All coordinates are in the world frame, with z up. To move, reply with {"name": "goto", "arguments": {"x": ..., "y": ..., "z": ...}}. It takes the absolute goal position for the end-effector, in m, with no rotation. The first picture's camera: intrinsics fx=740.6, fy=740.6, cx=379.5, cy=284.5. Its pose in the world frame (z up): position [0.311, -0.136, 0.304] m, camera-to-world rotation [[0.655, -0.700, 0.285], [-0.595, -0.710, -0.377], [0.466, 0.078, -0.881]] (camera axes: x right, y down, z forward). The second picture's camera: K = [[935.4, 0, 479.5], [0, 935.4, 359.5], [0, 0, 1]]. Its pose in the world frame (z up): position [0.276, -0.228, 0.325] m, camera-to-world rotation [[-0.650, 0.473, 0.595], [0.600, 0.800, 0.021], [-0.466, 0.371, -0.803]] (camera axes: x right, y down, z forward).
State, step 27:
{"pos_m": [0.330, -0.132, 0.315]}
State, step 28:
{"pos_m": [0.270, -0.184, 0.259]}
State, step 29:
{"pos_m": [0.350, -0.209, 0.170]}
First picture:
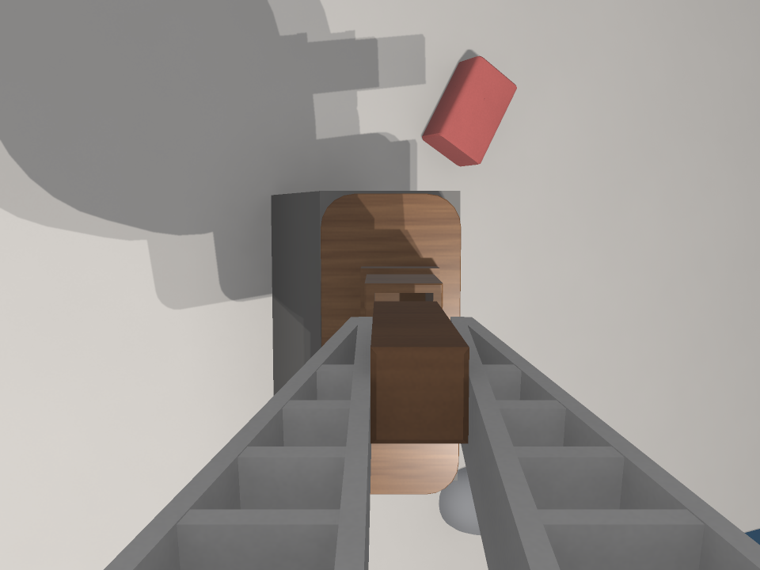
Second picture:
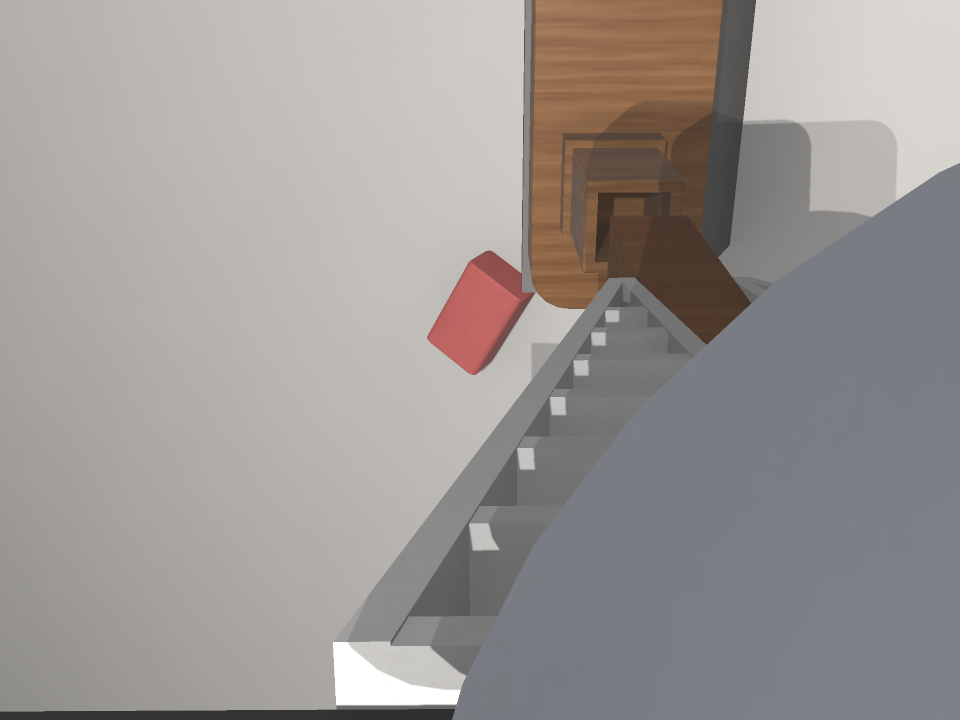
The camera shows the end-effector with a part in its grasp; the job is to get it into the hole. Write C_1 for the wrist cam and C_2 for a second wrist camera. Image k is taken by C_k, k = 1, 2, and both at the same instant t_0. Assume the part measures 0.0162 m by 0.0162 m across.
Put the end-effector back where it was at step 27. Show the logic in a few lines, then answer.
Now at [0.350, -0.209, 0.170]
Move by [-0.020, 0.077, 0.145]
x: 0.350 - 0.020 = 0.330
y: -0.209 + 0.077 = -0.132
z: 0.170 + 0.145 = 0.315
So: {"name": "goto", "arguments": {"x": 0.330, "y": -0.132, "z": 0.315}}
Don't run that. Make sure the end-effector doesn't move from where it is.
{"name": "goto", "arguments": {"x": 0.350, "y": -0.209, "z": 0.170}}
